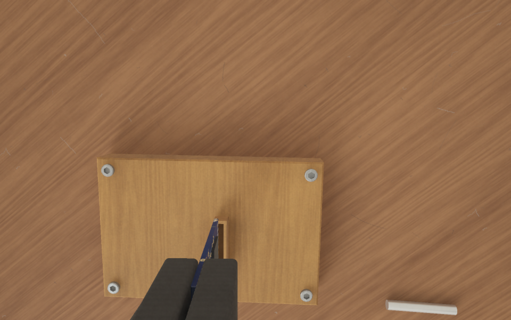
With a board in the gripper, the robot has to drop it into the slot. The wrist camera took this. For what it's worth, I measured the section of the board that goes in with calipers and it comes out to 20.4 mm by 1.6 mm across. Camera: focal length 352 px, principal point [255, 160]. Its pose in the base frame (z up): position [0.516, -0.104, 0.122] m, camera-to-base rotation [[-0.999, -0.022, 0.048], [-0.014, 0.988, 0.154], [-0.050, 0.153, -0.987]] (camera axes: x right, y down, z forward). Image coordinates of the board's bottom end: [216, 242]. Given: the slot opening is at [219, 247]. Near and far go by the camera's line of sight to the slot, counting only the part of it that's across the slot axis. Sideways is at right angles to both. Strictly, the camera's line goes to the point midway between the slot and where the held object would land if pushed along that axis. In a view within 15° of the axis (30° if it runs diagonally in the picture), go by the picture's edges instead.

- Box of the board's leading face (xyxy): [214, 218, 218, 265]
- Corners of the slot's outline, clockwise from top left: [216, 223], [223, 223], [223, 271], [216, 271]
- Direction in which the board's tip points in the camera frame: [0.00, -0.17, 0.98]
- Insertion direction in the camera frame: [0.05, -0.15, 0.99]
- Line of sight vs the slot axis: 24°
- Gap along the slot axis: 0.008 m
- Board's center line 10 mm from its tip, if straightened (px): [212, 252]
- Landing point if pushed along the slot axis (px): [219, 234]

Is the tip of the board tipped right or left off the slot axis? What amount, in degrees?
3° left

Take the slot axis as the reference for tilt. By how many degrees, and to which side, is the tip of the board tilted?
3° to the left

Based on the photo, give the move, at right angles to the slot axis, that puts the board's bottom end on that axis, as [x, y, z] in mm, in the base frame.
[-0.1, 6.1, 0.0]

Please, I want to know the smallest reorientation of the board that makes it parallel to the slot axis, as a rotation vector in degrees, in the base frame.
[1, 3, 0]

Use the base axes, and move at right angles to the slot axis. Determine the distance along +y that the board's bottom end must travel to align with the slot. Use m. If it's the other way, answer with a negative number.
0.006

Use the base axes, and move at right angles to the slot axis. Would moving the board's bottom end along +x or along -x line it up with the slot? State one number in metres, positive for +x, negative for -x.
0.000

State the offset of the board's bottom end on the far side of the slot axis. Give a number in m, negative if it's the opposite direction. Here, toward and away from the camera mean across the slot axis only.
-0.006

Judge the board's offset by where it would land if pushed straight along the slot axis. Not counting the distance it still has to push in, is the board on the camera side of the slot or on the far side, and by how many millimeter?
On the camera side, 6 mm.
